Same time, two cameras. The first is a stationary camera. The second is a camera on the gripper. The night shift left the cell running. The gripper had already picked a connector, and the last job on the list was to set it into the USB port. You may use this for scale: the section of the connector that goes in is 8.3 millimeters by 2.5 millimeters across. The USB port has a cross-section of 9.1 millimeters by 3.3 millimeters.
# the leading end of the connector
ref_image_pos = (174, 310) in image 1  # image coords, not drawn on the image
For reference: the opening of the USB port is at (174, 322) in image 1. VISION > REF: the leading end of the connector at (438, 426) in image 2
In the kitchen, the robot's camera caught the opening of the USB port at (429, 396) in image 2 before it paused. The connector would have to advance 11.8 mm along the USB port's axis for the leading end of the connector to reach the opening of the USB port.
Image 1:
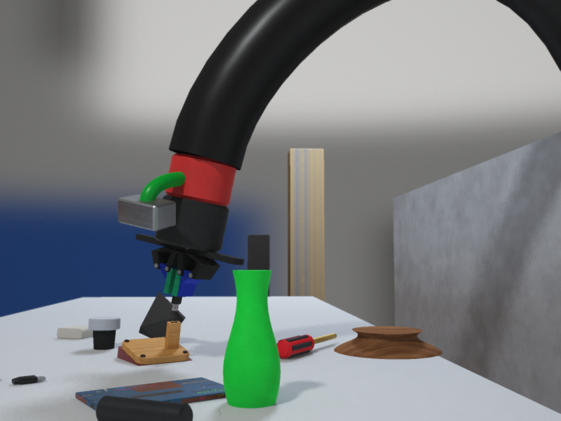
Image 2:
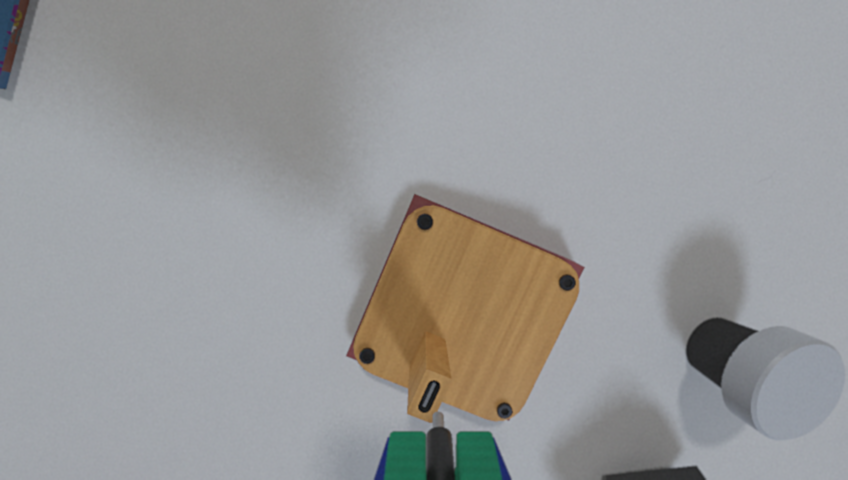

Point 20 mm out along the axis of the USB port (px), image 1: (176, 303)
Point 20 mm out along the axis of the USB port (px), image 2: (431, 446)
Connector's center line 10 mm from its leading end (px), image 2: (439, 461)
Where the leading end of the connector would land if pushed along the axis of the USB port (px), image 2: (436, 399)
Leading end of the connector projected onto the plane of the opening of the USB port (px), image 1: (173, 321)

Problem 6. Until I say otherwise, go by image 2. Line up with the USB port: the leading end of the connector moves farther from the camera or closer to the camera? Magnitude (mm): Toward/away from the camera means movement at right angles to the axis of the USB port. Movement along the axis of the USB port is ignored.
Closer, 0.9 mm

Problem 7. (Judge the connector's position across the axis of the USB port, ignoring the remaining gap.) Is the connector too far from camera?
Yes

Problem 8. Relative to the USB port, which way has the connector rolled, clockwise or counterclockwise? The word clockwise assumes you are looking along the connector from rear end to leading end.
Counterclockwise

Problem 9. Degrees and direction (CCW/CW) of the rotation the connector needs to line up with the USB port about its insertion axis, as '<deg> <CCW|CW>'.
23.3 CW

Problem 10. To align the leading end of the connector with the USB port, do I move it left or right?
Left

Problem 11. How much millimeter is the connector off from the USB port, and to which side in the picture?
1.6 mm to the right

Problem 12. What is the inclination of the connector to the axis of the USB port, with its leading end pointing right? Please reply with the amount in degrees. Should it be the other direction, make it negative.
+1.2

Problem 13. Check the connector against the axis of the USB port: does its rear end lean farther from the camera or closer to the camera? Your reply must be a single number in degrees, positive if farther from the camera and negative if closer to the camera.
+7.2
